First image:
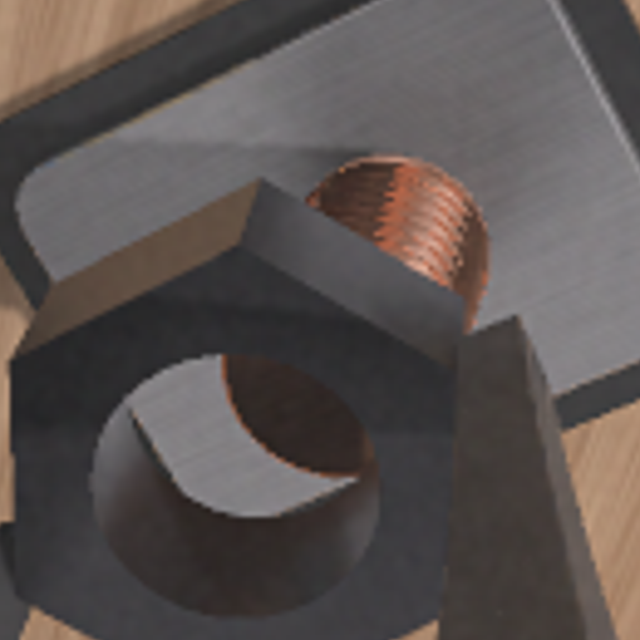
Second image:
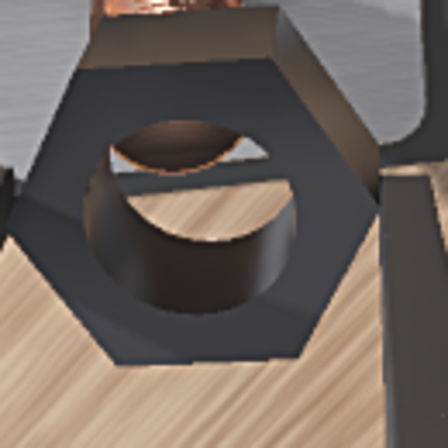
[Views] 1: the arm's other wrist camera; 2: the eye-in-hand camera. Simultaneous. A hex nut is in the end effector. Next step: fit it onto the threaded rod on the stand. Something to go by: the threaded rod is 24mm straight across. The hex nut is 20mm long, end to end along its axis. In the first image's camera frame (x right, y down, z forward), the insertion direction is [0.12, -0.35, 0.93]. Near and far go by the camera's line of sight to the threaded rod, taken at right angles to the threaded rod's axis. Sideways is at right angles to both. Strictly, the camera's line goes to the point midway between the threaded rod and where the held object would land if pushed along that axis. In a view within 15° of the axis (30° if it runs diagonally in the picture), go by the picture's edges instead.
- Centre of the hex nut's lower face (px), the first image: (259, 399)
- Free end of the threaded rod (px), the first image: (332, 378)
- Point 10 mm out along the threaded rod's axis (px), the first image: (312, 421)
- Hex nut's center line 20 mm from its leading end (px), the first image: (237, 487)
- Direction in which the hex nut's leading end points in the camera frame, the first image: [-0.01, -0.31, 0.95]
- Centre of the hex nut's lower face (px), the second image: (205, 153)
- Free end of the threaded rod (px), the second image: (172, 96)
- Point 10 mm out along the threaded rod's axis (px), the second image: (175, 124)
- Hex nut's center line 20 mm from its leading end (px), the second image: (189, 218)
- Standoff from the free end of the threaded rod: 10 mm
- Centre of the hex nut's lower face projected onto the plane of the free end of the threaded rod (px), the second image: (201, 123)
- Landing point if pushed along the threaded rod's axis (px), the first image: (282, 356)

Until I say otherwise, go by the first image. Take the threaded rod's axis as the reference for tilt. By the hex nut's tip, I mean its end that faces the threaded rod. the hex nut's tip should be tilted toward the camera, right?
yes

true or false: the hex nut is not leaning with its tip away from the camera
false

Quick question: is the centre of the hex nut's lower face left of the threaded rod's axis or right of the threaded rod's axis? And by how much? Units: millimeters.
Left, 5 mm

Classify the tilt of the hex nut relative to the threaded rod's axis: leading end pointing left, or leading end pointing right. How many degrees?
Left, 6°

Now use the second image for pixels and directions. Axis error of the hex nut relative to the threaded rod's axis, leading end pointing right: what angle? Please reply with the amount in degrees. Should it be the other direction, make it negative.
8

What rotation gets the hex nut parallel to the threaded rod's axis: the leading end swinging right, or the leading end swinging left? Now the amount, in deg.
Left, 8°

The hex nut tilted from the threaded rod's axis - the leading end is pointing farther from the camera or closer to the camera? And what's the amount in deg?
Farther, 1°
